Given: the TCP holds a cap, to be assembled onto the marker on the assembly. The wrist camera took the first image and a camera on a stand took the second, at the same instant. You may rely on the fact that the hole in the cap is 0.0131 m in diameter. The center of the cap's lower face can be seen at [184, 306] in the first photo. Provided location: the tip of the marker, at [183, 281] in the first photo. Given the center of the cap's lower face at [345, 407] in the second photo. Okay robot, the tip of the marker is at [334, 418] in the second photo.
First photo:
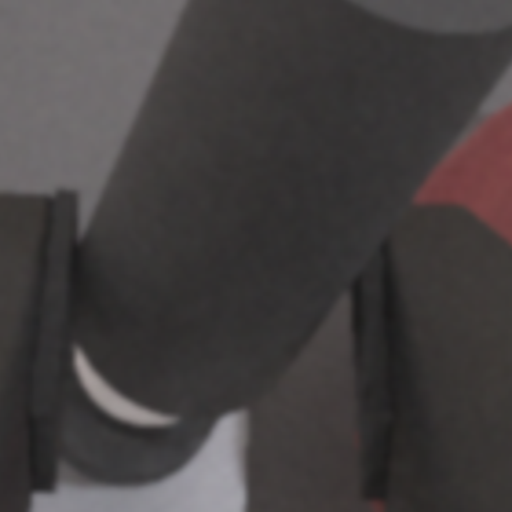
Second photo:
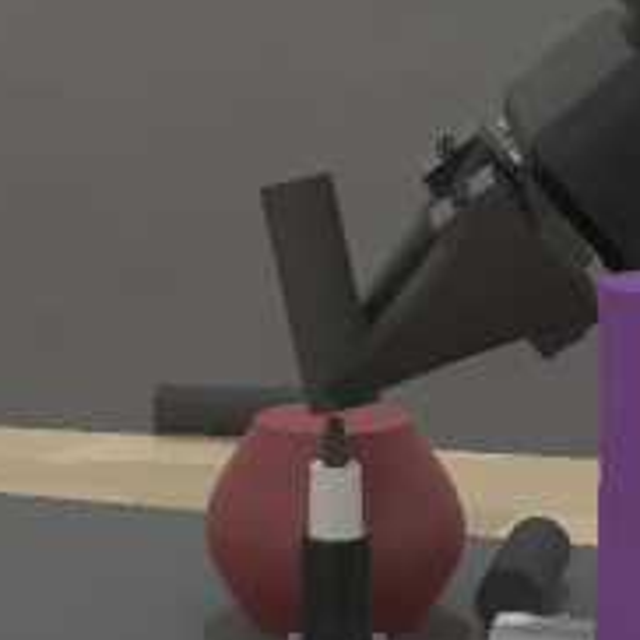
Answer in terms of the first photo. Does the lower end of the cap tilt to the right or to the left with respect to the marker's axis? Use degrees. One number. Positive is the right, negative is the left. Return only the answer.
-7.3
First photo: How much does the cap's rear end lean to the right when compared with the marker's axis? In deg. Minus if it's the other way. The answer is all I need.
7.3
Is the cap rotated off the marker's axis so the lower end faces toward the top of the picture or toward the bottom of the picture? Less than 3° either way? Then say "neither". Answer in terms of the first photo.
down
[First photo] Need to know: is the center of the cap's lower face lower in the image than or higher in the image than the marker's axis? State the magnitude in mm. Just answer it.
2 mm lower
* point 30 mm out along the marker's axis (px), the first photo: [233, 174]
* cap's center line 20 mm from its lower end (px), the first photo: [256, 182]
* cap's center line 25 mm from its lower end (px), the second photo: [321, 301]
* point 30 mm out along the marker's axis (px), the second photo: [333, 290]
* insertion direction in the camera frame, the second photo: [0.03, 0.99, 0.17]
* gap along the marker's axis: 3 mm
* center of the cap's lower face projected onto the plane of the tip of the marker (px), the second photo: [345, 418]
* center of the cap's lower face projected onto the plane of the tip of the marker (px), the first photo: [180, 314]
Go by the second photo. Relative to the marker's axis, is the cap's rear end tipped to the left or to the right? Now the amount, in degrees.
11.9° left
